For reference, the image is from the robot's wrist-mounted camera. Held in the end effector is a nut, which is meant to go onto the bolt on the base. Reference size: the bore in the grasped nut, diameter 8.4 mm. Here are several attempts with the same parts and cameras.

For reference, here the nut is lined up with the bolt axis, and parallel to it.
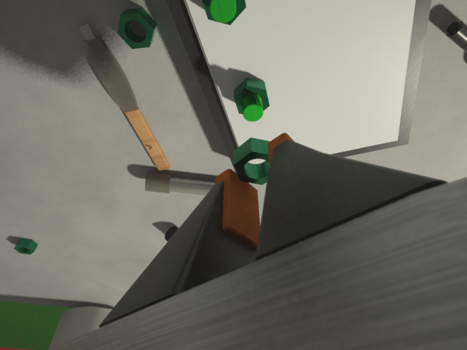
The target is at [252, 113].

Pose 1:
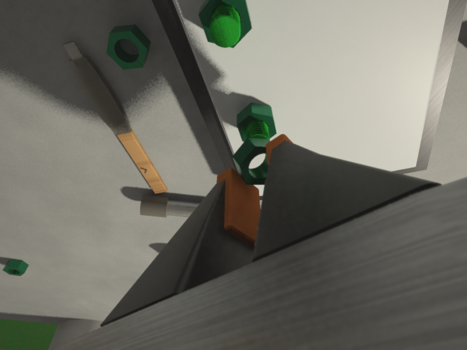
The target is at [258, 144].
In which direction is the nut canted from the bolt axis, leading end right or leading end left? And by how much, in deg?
20.4° left
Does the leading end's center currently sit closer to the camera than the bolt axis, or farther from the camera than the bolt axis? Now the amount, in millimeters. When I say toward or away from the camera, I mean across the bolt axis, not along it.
0 mm
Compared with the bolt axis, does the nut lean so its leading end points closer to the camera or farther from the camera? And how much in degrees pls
12.9° farther
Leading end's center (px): [253, 156]

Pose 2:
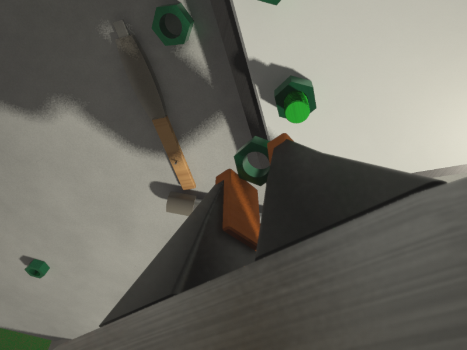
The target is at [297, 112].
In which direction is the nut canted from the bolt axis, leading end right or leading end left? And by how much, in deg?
7.0° right
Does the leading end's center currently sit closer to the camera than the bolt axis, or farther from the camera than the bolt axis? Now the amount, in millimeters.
12 mm farther
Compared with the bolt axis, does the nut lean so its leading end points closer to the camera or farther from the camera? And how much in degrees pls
12.7° farther
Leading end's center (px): [259, 157]

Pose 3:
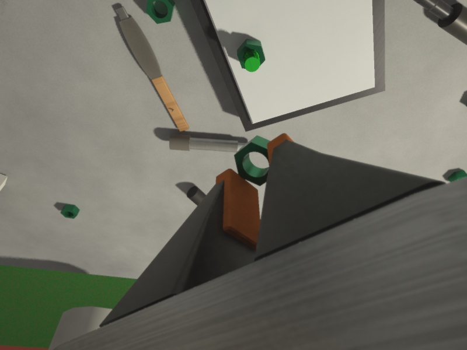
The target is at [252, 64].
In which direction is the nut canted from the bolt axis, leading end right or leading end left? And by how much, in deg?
17.5° right
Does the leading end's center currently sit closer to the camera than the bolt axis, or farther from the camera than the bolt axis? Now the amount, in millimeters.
0 mm
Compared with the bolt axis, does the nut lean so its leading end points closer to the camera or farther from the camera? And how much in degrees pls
20.9° farther
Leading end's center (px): [261, 156]

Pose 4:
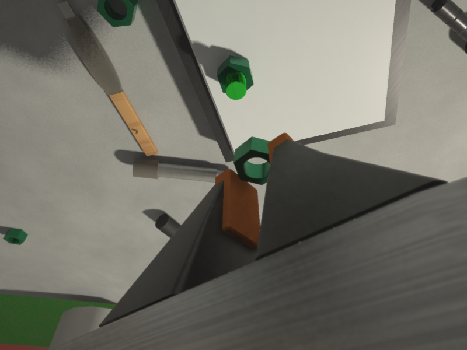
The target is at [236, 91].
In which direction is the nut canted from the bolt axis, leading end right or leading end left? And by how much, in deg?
5.3° right
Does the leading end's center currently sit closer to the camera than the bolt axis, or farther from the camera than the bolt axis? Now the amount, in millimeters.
7 mm farther
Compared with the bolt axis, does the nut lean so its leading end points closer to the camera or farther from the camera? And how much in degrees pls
3.9° farther
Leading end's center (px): [257, 154]

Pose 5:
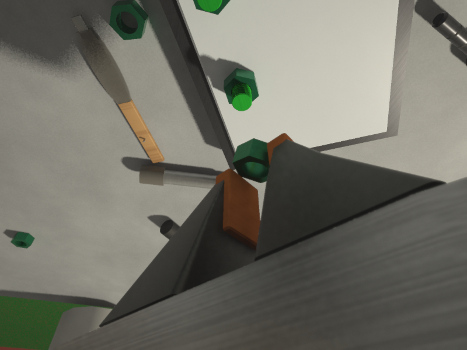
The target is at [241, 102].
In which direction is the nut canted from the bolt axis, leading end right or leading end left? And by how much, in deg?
15.2° right
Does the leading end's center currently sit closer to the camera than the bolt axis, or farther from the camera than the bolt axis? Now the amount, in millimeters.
1 mm farther
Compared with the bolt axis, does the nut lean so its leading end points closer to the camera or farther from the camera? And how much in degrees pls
12.1° closer
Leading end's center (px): [259, 152]
